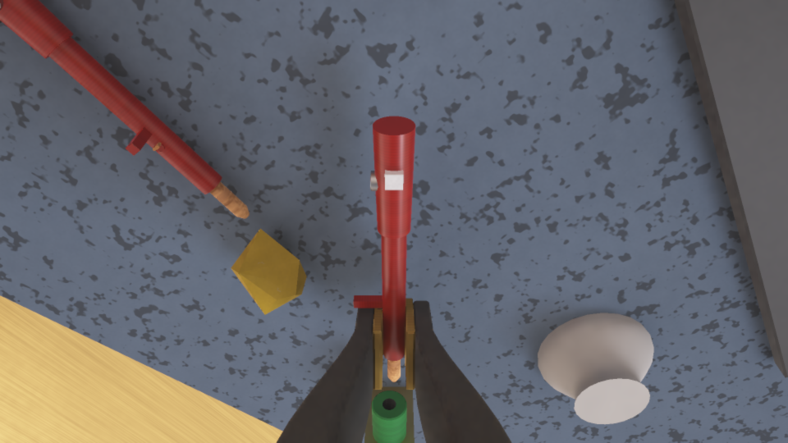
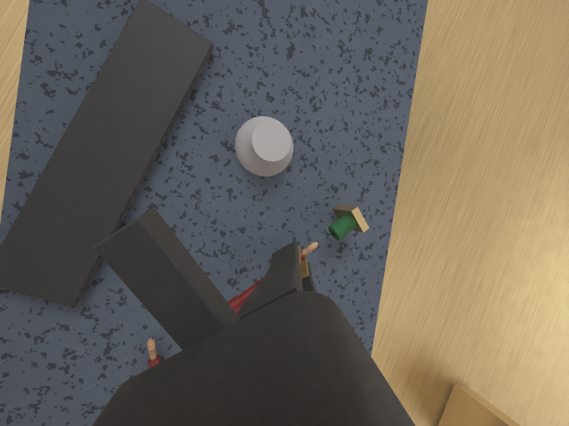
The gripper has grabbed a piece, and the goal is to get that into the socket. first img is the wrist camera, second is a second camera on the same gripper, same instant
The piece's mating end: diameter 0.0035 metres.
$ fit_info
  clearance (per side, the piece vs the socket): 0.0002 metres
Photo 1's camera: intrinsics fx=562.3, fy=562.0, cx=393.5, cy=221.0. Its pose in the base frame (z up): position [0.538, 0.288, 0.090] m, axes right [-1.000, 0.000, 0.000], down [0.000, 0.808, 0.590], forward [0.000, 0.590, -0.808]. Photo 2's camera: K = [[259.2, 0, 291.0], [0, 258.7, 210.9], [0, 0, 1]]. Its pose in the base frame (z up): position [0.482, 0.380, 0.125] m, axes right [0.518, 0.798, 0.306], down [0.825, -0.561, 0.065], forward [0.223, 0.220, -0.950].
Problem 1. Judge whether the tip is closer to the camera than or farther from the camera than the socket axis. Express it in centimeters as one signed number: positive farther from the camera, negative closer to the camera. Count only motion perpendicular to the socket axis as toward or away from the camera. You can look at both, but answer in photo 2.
-0.1
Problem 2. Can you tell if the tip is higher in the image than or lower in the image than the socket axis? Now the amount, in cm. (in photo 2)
higher, 0.1 cm
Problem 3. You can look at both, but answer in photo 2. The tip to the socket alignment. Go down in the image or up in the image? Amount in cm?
down, 0.1 cm
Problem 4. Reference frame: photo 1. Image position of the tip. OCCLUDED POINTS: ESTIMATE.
(394, 379)
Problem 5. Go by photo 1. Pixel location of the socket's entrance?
(389, 404)
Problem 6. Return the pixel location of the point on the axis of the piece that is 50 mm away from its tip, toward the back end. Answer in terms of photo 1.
(394, 235)
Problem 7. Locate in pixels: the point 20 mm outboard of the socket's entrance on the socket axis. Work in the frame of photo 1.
(388, 358)
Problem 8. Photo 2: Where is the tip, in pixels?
(317, 243)
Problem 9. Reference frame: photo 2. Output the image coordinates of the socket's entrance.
(333, 233)
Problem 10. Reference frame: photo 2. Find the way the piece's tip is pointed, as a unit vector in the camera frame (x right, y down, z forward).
[0.80, -0.56, 0.22]
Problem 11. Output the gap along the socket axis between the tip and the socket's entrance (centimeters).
1.1 cm
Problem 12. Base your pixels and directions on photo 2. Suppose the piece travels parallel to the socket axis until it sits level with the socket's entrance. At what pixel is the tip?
(332, 231)
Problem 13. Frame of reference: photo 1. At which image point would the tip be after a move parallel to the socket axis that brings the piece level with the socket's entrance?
(394, 404)
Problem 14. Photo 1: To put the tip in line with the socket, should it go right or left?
left
